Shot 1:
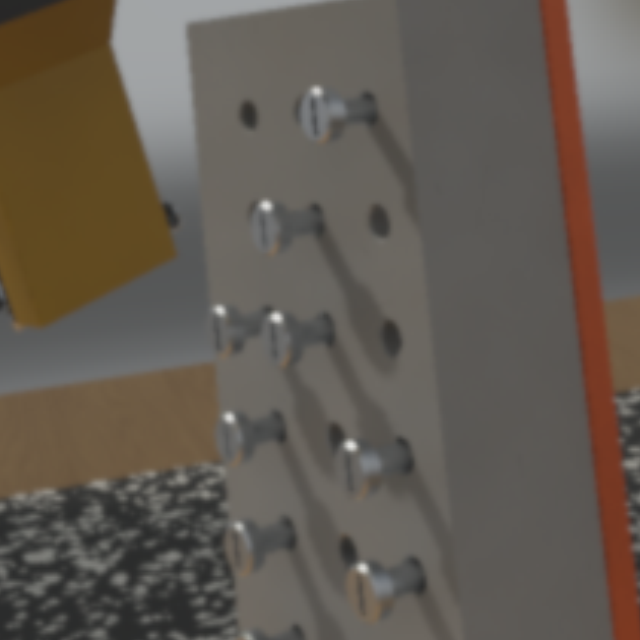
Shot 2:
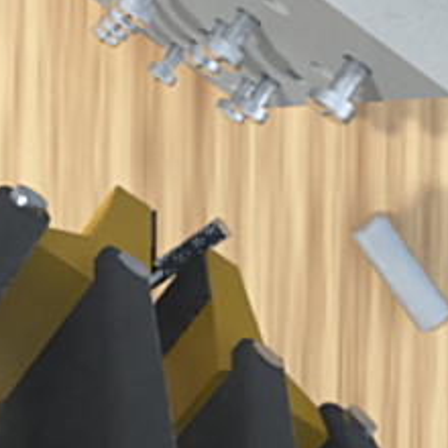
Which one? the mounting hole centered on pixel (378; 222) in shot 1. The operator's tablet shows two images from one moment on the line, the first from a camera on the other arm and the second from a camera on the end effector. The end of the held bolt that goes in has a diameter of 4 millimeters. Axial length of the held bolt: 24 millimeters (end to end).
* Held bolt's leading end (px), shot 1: (175, 212)
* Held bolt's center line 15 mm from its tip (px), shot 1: (69, 269)
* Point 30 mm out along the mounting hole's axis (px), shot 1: (193, 257)
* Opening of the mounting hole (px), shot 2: (322, 70)
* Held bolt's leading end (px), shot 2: (224, 226)
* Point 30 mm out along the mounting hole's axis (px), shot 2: (225, 216)
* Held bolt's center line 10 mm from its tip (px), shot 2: (175, 260)
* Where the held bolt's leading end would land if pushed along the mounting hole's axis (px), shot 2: (330, 65)
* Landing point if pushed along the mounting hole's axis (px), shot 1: (370, 180)

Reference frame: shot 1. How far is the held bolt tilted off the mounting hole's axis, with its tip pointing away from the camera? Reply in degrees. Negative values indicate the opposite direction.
-19

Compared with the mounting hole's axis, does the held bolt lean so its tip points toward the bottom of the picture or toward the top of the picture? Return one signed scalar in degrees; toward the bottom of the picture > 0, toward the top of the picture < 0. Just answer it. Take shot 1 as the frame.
-18

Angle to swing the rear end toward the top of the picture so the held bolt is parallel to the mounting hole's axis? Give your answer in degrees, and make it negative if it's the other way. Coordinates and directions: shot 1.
18

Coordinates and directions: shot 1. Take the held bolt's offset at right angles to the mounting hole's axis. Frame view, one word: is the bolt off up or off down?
up

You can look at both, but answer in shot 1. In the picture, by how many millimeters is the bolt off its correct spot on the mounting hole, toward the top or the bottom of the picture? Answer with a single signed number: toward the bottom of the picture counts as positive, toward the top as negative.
-6.0 mm

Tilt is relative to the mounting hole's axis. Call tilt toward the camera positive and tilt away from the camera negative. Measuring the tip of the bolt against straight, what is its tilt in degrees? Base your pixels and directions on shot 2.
+17°

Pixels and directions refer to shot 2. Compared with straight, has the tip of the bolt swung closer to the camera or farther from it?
closer
